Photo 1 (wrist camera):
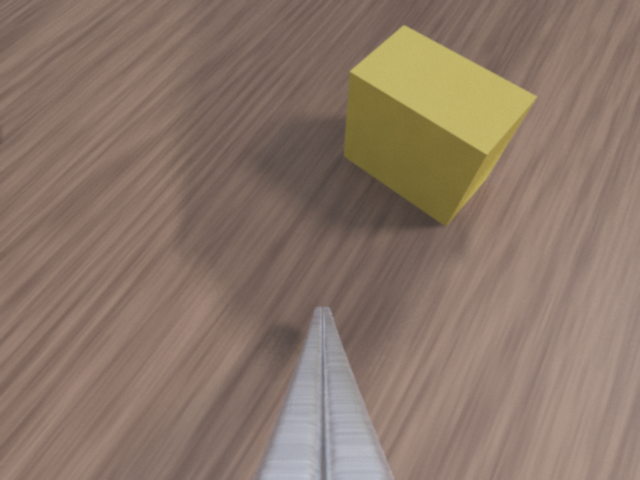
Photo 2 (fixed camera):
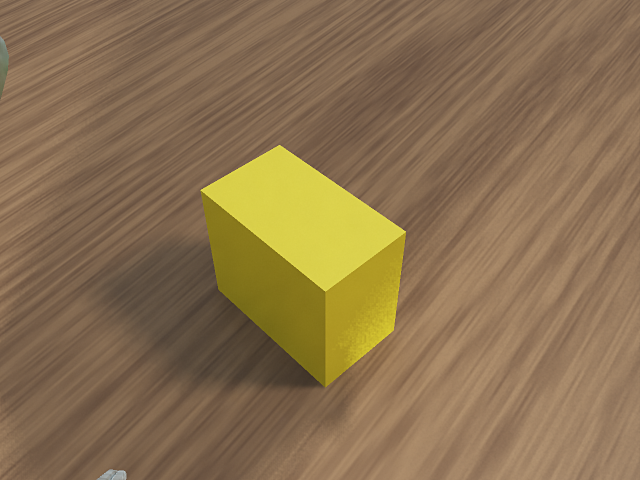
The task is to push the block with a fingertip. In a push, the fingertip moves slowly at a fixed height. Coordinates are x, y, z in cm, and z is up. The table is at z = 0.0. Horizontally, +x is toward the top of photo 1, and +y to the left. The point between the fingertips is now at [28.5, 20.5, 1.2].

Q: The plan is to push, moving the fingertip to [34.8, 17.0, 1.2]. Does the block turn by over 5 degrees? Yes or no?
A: No

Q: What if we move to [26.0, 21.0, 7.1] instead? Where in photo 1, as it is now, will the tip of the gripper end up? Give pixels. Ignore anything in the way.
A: [294, 365]

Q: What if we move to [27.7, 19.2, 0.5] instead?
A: [360, 344]

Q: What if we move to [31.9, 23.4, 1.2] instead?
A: [242, 226]

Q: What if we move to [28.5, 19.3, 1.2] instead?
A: [358, 315]
